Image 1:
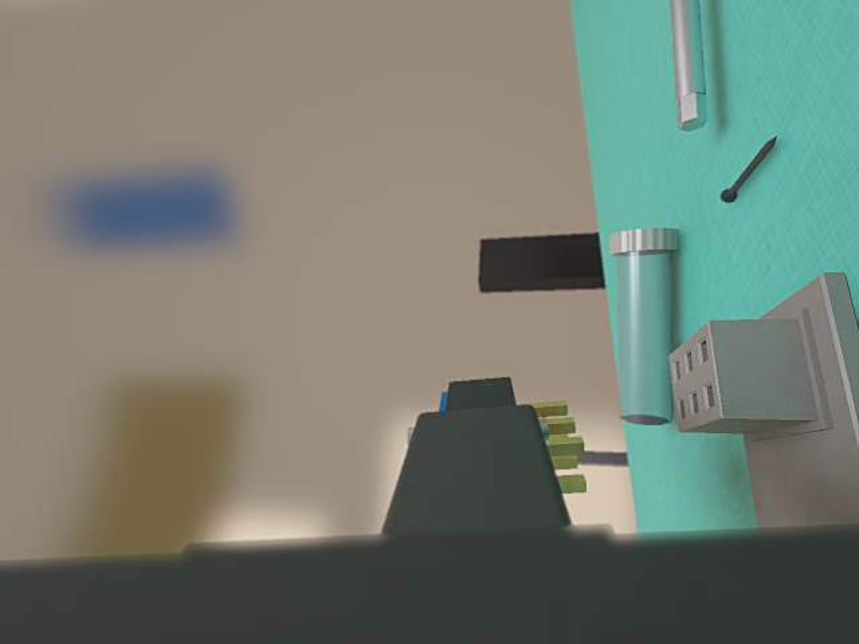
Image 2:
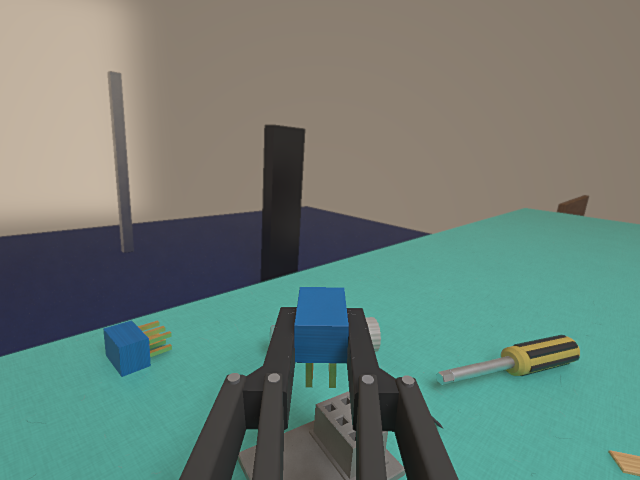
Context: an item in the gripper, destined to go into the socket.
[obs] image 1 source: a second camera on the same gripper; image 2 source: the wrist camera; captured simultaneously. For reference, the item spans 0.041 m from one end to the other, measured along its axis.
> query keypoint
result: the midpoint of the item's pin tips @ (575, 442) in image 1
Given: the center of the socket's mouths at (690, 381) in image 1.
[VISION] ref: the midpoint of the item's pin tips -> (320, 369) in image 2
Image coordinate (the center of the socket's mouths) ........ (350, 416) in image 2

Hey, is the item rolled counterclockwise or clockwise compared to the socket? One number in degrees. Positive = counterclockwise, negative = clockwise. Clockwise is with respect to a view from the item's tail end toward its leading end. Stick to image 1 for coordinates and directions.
-33
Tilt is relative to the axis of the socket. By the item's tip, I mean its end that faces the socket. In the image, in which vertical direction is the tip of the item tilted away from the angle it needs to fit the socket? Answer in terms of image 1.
Up
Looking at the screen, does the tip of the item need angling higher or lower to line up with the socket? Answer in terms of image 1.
Lower
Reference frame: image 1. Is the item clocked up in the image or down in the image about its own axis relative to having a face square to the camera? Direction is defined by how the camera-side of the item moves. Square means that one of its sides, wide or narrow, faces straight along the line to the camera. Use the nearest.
down
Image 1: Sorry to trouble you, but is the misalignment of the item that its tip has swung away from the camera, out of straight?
Yes
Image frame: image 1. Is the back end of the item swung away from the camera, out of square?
No
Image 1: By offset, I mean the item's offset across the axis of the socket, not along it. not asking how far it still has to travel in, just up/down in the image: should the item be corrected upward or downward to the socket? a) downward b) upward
b
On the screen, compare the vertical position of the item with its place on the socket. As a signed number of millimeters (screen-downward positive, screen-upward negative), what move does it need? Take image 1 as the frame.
-18 mm
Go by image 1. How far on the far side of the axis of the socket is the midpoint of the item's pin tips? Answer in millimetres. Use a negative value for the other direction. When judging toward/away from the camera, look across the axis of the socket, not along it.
6
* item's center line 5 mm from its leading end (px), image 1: (558, 444)
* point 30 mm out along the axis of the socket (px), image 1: (581, 381)
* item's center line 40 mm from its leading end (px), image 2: (321, 305)
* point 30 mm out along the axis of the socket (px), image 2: (355, 371)
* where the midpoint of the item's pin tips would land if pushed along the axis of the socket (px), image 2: (317, 417)
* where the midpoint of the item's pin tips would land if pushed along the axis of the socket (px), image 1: (688, 446)
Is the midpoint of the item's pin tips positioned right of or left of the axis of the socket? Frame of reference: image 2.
left
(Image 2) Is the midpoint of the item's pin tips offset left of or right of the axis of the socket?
left
